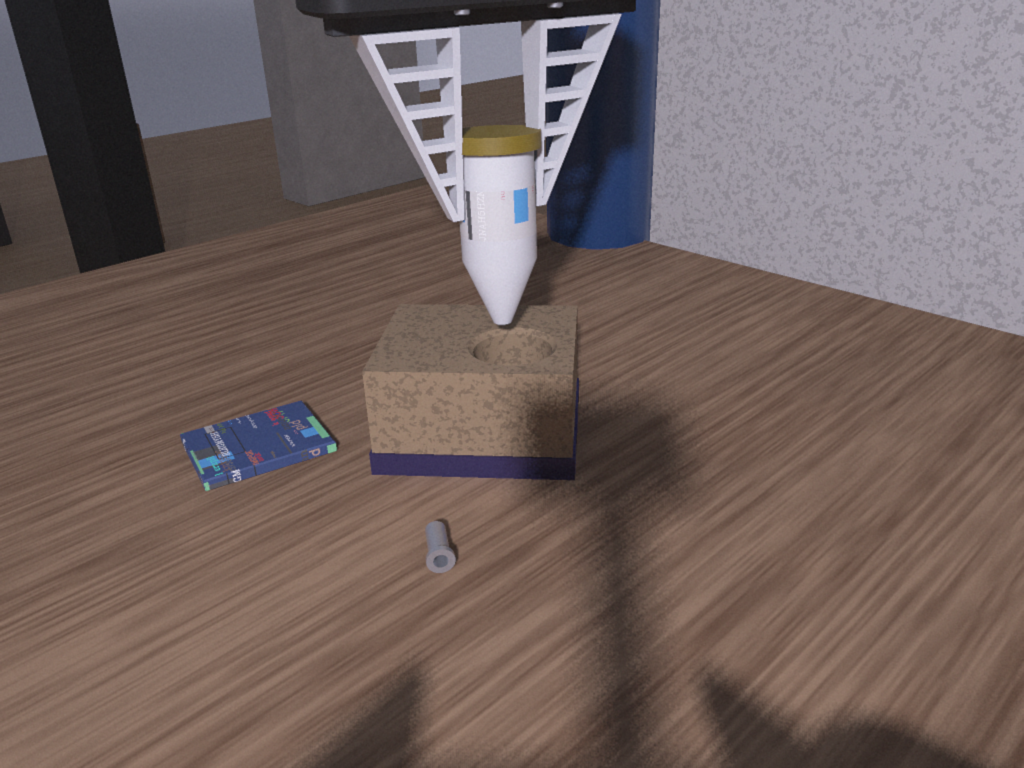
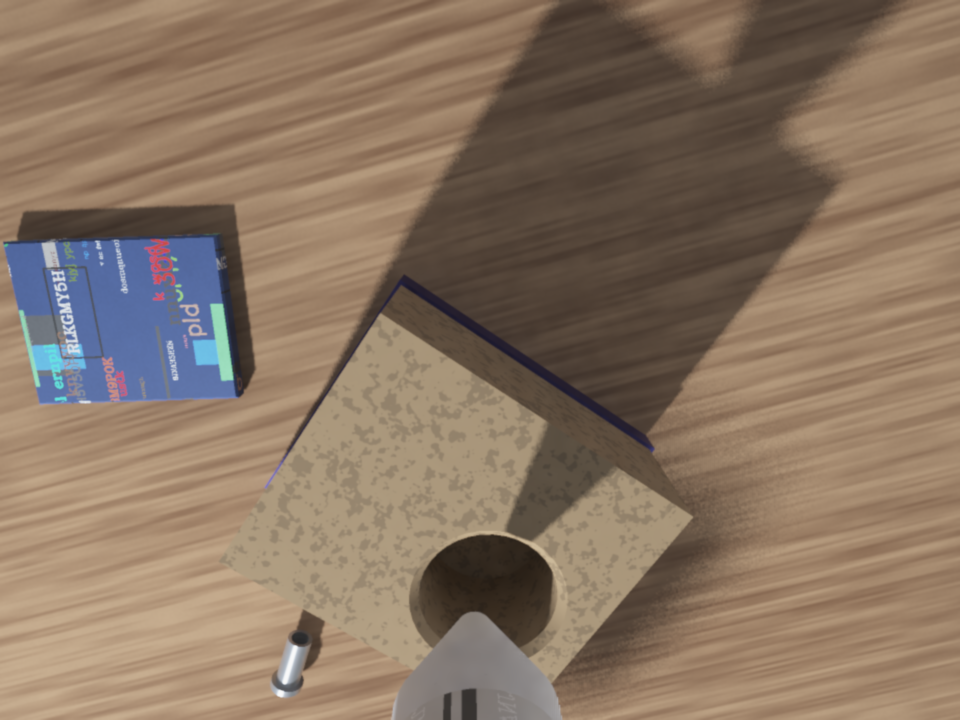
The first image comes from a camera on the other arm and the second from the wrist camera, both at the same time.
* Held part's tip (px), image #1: (502, 321)
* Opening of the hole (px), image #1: (512, 345)
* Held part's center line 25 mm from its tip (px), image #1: (499, 259)
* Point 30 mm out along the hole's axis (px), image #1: (510, 274)
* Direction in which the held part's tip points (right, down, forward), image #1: [0.04, 0.91, 0.41]
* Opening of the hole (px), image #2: (488, 601)
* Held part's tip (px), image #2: (474, 627)
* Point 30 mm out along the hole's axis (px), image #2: (491, 707)
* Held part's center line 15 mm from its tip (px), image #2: (475, 677)
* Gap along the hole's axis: 11 mm
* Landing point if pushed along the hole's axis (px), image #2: (474, 595)
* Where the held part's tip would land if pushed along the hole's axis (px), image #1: (503, 345)
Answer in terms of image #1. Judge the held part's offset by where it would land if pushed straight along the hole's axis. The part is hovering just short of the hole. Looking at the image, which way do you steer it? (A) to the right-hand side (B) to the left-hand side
A
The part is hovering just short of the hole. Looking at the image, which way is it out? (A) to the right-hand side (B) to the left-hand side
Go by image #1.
B
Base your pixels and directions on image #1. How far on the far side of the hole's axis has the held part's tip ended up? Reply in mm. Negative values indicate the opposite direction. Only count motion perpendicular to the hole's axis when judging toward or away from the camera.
0
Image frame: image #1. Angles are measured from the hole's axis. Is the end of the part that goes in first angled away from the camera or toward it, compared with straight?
toward
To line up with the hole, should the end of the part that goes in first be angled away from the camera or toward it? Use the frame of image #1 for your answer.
away
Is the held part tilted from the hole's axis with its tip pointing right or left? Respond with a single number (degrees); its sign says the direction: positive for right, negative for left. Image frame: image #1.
1
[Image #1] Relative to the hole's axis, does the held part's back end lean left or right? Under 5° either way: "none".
none
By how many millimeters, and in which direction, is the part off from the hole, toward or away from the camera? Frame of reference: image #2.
2 mm toward the camera
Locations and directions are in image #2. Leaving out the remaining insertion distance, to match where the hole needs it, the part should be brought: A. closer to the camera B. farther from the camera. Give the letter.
B
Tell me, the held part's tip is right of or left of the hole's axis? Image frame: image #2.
Left
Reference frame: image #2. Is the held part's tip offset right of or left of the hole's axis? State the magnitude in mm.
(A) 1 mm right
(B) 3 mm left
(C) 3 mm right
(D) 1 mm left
B
